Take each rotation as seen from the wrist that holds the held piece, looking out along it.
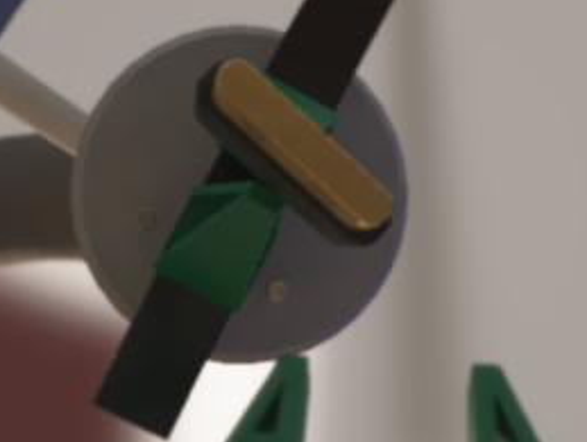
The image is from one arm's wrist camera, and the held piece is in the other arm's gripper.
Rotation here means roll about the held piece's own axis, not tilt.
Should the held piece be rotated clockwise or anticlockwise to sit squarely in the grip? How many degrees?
clockwise, 14°

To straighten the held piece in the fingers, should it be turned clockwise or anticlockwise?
clockwise
